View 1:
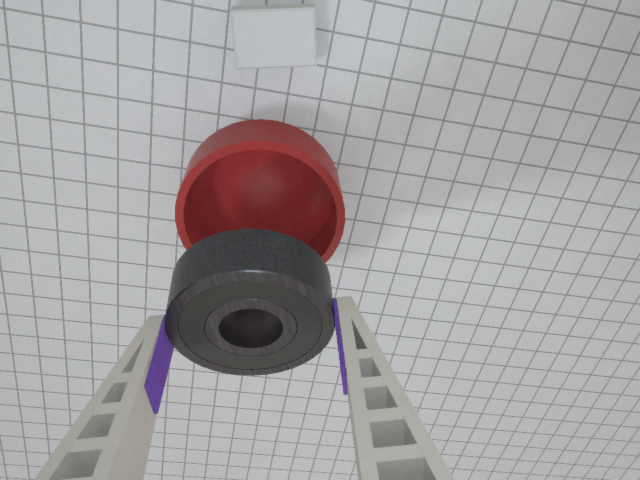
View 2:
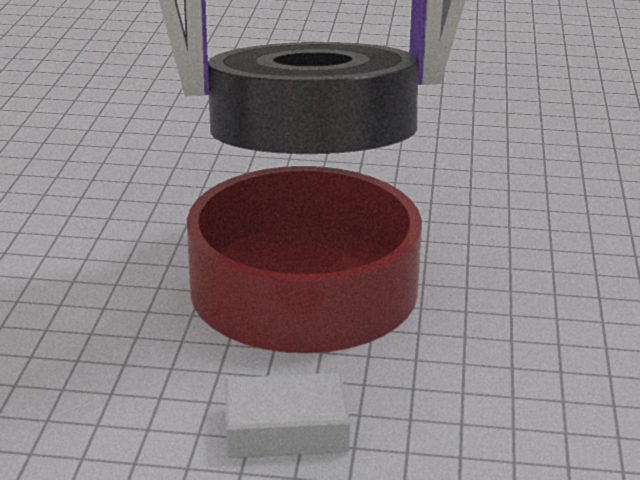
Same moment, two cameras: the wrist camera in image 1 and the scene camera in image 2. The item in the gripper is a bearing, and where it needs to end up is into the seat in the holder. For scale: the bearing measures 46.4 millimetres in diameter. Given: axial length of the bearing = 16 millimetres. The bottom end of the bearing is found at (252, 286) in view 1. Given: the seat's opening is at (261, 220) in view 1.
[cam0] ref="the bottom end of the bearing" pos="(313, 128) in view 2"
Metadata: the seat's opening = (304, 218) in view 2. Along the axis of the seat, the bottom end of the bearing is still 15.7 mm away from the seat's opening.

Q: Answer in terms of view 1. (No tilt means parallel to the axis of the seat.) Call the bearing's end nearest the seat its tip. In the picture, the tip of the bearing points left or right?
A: left
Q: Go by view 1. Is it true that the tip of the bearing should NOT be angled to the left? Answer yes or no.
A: yes
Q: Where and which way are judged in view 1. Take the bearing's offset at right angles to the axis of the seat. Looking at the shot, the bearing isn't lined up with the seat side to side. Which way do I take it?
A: Right
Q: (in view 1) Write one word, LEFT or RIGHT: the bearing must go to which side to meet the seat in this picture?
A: RIGHT
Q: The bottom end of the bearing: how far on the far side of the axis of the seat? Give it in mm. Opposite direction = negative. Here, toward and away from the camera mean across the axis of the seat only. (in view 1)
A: 14
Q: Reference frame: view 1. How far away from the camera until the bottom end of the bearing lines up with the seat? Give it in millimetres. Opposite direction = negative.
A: -14
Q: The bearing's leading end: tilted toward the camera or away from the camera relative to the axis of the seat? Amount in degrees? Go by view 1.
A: toward, 11 degrees
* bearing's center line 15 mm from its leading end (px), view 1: (251, 327)
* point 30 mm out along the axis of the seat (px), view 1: (257, 278)
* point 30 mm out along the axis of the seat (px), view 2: (305, 93)
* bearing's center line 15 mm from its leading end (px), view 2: (312, 61)
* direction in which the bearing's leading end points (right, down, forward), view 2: [0.01, 0.95, 0.32]
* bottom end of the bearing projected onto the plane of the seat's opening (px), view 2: (313, 190)
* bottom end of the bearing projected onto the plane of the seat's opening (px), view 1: (254, 257)
